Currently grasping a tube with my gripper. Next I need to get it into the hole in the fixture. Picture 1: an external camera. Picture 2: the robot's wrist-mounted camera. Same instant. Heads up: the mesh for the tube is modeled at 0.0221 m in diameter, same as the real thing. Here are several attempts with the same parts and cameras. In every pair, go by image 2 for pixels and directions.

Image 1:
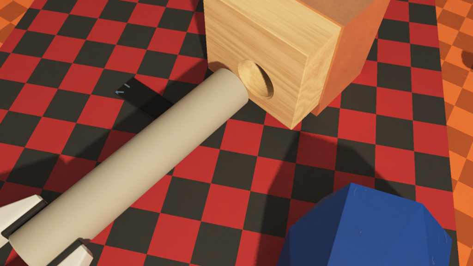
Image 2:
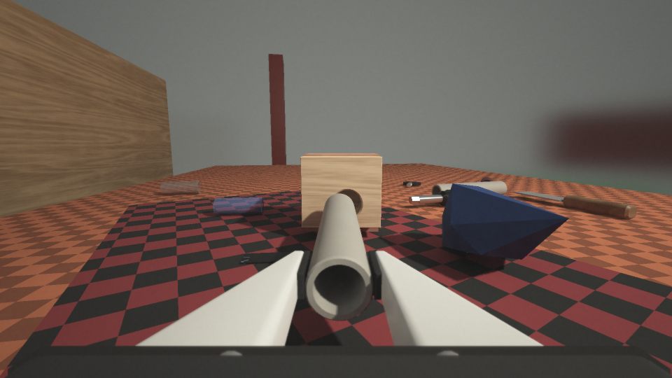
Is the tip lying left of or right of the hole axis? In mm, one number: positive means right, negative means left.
-6.0
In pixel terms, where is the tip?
(339, 208)

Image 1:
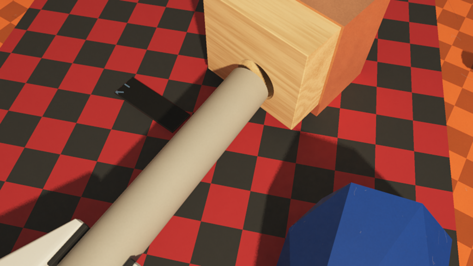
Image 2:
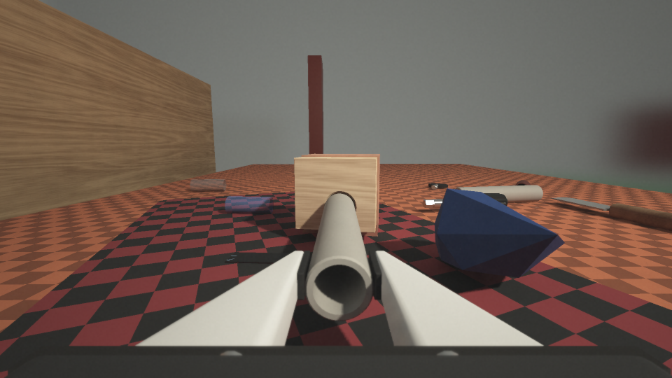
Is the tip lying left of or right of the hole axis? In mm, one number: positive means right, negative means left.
0.0
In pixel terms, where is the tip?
(339, 208)

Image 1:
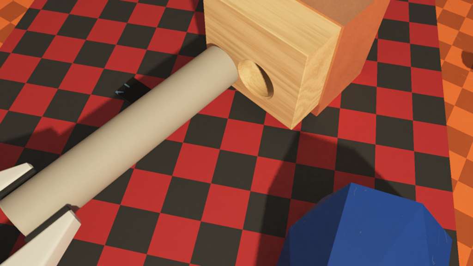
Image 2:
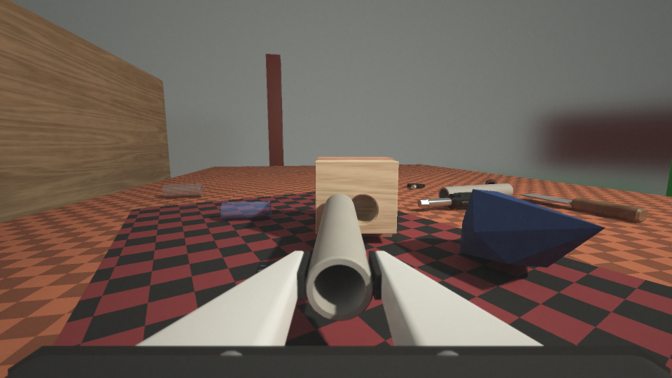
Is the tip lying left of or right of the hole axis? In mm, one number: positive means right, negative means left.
-17.7
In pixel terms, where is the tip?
(339, 208)
